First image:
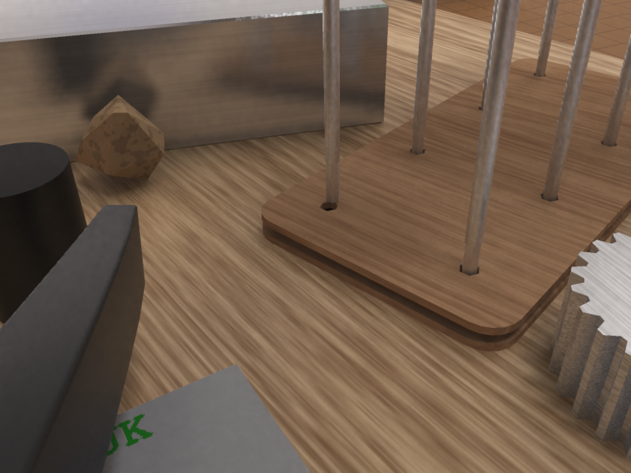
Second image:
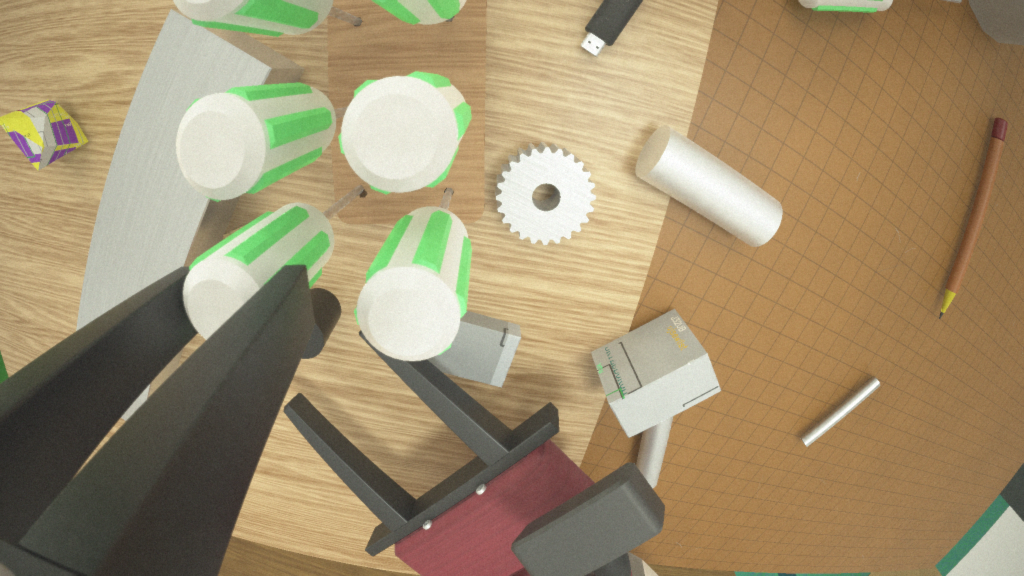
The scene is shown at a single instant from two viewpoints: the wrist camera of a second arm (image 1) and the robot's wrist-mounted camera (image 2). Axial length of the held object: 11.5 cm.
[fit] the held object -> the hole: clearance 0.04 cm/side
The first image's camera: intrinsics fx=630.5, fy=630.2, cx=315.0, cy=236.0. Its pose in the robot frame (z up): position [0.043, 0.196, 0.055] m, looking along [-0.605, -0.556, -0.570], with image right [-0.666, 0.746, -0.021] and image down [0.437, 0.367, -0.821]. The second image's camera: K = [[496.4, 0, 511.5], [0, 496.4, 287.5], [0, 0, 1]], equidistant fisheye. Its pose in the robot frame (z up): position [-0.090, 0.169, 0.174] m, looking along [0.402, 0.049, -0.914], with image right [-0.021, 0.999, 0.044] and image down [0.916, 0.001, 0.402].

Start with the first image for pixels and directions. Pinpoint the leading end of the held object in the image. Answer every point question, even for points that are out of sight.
(332, 200)
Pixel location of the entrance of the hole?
(329, 205)
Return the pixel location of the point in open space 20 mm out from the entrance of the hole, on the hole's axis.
(328, 122)
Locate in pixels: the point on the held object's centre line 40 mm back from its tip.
(331, 17)
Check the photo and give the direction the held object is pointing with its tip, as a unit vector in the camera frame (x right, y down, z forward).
[0.02, 0.83, 0.56]
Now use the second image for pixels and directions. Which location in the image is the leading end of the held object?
(360, 188)
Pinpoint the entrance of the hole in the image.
(362, 193)
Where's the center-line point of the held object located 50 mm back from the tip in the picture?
(319, 221)
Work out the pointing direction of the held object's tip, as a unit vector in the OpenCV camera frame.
[-0.03, -0.39, 0.92]
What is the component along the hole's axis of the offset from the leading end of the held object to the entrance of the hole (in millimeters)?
0 mm
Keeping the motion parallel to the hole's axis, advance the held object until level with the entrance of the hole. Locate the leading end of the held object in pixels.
(360, 188)
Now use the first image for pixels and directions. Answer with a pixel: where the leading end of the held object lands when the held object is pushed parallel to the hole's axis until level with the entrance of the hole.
(332, 200)
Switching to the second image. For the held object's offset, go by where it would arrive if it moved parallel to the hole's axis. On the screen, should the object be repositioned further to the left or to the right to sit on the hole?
It should be repositioned further to the right.
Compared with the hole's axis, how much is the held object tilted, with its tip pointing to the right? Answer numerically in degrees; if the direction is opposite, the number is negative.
1
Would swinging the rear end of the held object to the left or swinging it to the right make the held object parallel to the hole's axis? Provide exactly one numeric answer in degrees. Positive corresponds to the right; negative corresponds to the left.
1
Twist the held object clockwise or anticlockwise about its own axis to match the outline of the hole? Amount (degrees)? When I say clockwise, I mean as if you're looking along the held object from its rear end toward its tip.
0 degrees
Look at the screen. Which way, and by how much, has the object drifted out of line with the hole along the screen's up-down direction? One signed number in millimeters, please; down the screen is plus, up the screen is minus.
-2 mm
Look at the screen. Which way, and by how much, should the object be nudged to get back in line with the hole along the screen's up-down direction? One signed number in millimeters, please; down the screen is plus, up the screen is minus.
+2 mm
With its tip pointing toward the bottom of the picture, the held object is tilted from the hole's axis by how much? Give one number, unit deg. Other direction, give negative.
1
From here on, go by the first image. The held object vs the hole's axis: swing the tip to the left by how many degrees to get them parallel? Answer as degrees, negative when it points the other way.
0
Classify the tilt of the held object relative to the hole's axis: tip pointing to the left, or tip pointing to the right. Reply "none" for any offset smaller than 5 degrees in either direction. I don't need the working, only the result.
none
